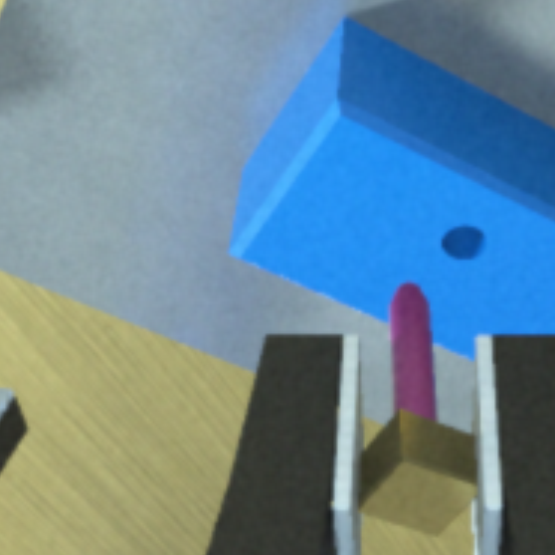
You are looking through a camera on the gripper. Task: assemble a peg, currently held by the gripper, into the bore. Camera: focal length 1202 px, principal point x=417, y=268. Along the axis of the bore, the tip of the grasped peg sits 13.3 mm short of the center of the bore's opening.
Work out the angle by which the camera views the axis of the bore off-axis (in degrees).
41.3

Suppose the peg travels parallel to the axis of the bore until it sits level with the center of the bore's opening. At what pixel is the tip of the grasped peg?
x=409, y=232

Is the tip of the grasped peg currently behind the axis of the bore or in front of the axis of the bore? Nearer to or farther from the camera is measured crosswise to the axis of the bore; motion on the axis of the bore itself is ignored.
In front

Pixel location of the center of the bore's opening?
x=464, y=243

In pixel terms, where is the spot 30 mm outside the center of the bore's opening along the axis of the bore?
x=470, y=387

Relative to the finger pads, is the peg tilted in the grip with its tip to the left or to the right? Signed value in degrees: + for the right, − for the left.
-2.4

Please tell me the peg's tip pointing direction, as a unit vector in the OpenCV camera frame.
[-0.04, -0.68, 0.73]

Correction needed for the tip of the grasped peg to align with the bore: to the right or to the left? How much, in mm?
8.5 mm right

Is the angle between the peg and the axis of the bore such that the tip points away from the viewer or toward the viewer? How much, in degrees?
0.3° toward

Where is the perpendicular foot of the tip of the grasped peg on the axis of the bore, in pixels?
x=467, y=302

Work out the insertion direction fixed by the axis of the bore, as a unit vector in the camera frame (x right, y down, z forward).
[0.00, -0.67, 0.74]
